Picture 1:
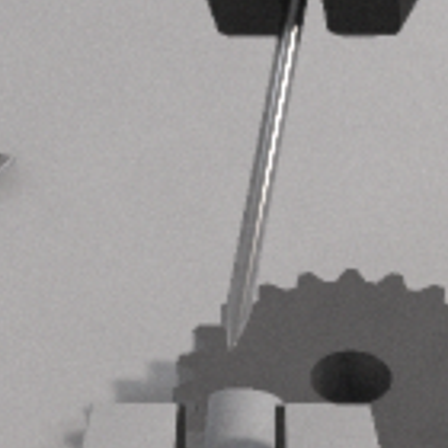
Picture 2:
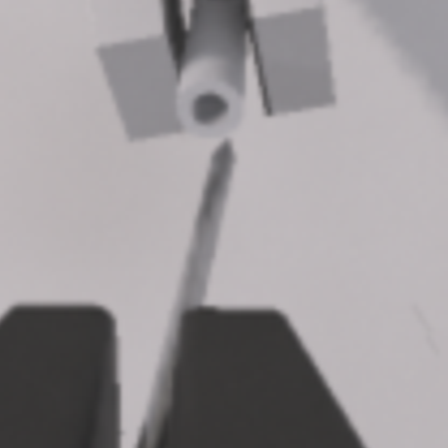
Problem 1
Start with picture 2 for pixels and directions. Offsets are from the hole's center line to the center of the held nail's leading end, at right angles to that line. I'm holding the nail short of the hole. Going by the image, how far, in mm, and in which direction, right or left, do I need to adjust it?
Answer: 2.3 mm, left
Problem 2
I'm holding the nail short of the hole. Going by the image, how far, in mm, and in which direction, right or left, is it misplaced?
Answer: 2.3 mm, right
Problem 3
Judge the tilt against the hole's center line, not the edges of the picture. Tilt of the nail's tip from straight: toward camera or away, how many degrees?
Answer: Away, 3°
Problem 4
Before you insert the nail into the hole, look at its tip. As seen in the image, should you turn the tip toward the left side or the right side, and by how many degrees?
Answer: The left side, 5 degrees
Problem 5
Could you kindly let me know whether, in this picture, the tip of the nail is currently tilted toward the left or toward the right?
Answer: The tip is tilted toward the right.
